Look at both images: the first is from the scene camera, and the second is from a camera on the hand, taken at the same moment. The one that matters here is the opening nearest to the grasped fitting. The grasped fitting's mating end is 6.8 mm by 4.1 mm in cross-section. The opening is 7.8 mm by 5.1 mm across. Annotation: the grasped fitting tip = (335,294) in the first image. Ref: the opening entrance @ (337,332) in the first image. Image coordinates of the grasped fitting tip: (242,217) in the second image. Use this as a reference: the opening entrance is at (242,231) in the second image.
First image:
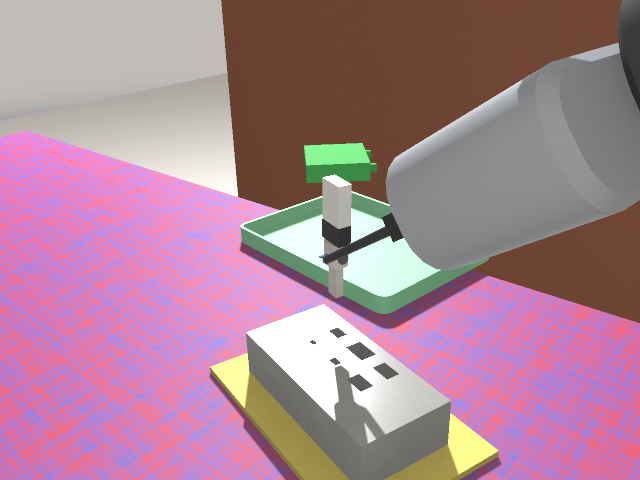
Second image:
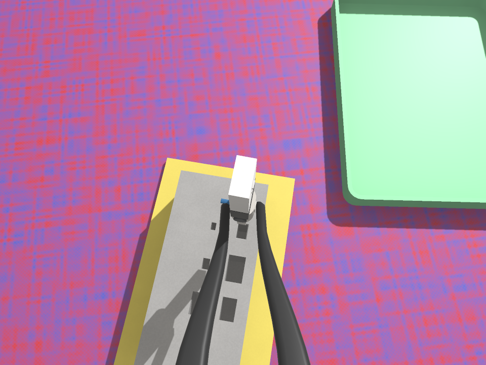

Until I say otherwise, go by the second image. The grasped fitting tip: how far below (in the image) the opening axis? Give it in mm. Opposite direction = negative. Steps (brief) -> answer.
Tip at (242,217), opening at (242,231)
Gap along the axis ≈ 22.1 mm
Pushed straight in, it lands at (242,228)
Its miss has a component of 2.4 px up in the image
Scale that way ≈ 1.88 px/mm
Offset = 2.4 / 1.88 = 1.3 mm
Answer: -1.3

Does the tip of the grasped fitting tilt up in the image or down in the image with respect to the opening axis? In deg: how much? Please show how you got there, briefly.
Tip at (242,217)
50 mm back along its center line: (242,186)
If it were straight, that would be at (244,180)
The difference has a component of 6.0 px down in the image
At about 2.67 px/mm, that's 6.0 / 2.67 = 2.2 mm
Its top leans asin(2.2 / 50) = 3° that way, so its tip points up in the image
Answer: 3° up

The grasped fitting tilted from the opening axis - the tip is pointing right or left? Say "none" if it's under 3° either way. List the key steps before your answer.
Tip at (242,217)
50 mm back along its center line: (242,186)
If it were straight, that would be at (244,180)
The difference has a component of 1.5 px left
At about 2.84 px/mm, that's 1.5 / 2.84 = 0.5 mm
Its top leans asin(0.5 / 50) = 1° that way, so its tip points right
Answer: none
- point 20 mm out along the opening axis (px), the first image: (337,298)
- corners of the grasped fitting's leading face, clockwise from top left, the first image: (328,292), (335,290), (342,296), (336,298)
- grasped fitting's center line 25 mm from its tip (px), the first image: (336,250)
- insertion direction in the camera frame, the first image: [0.03, 0.91, 0.42]
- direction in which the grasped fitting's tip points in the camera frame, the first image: [0.00, 0.89, 0.46]
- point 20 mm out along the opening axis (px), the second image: (242,221)
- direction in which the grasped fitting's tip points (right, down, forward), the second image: [0.00, 0.30, 0.95]
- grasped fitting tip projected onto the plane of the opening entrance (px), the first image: (336,331)
